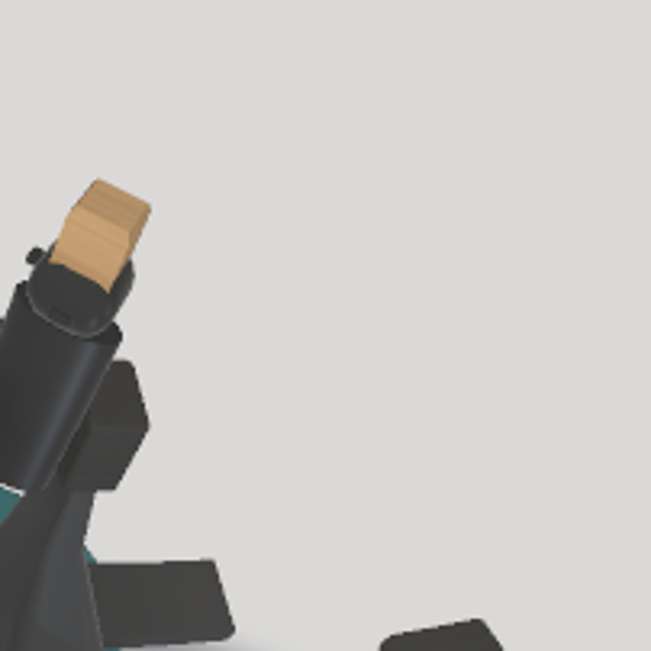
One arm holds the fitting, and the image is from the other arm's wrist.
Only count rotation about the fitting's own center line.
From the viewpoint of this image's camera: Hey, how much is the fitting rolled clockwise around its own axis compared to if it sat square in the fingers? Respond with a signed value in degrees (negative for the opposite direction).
32
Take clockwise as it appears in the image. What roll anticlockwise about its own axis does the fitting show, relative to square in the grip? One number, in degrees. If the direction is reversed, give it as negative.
-32
